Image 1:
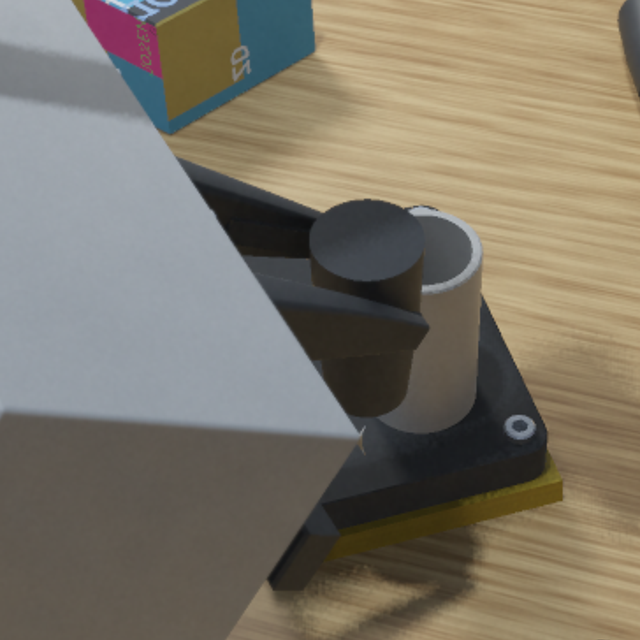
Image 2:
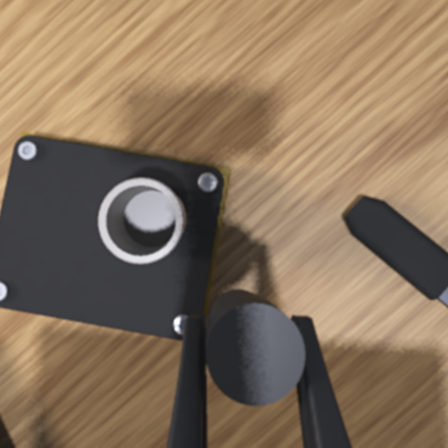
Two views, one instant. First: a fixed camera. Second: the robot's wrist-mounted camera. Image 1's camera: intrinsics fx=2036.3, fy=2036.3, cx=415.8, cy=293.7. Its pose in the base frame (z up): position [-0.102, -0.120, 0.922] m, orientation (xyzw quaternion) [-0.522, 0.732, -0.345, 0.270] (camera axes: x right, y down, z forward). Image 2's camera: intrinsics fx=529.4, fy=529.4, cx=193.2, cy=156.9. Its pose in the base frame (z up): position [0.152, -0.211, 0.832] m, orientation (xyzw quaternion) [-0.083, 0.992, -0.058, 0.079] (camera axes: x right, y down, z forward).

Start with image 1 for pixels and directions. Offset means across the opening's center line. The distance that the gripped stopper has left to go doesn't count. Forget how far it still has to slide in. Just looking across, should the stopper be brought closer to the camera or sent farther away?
farther away
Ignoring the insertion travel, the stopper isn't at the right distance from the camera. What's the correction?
Move it farther from the camera.
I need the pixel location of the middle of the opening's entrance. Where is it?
[423, 249]
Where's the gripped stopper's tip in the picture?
[366, 386]
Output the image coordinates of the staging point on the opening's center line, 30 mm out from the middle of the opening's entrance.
[425, 127]
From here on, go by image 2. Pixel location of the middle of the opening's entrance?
[141, 220]
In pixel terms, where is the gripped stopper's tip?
[238, 317]
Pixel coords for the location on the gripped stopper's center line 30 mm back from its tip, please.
[251, 346]
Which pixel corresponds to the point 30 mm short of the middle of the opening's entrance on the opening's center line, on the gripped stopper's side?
[126, 222]
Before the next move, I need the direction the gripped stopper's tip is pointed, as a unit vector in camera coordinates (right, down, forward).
[-0.01, 0.11, 0.99]
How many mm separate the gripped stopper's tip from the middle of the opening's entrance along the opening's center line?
0.2 mm
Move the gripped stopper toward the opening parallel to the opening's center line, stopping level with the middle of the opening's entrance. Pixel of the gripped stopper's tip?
[238, 317]
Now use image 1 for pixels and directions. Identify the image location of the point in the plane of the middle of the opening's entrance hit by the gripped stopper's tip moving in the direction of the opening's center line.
[366, 386]
